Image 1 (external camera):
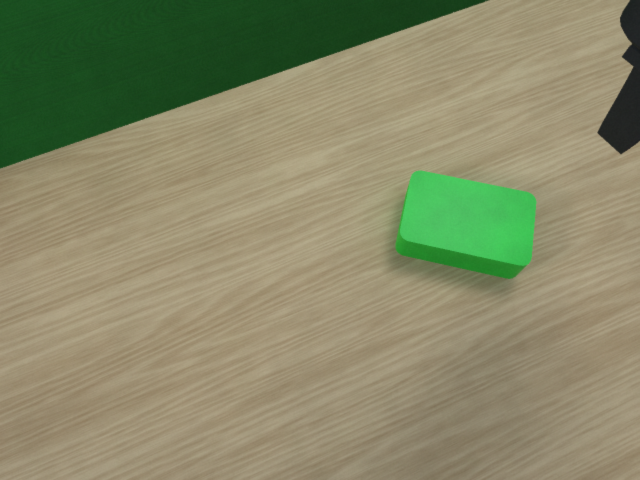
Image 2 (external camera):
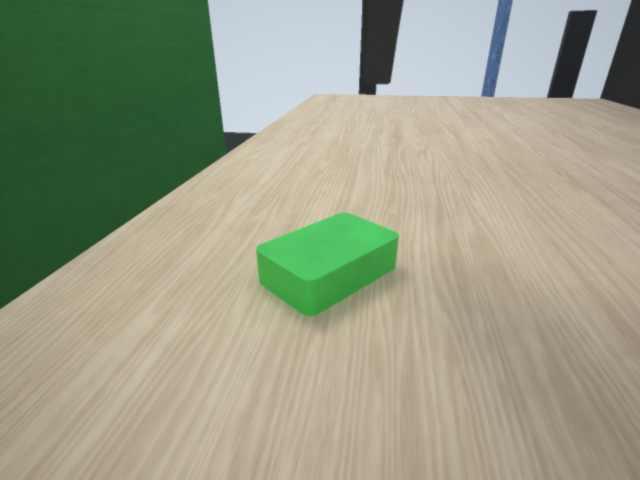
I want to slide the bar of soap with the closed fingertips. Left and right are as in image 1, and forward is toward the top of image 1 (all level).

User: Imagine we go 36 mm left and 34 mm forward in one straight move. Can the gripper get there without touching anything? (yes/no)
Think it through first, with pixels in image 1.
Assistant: Path of the gripper's tip: (615, 139) to (531, 87)
Height above the table: 121 mm to 121 mm
Nothing is in the way.
Answer: yes
